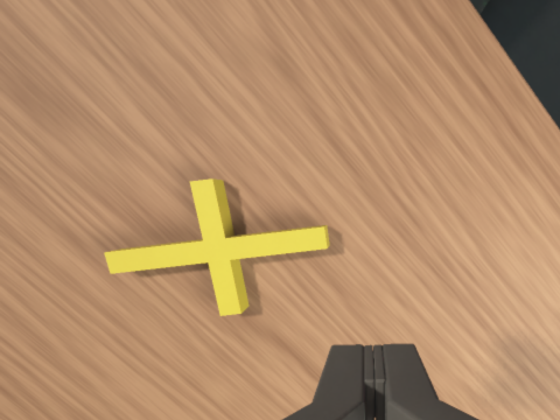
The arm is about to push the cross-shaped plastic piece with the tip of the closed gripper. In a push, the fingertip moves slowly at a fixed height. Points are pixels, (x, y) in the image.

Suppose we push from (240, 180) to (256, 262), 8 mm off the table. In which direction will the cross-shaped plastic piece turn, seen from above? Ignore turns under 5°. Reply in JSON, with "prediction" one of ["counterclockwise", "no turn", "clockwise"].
{"prediction": "clockwise"}
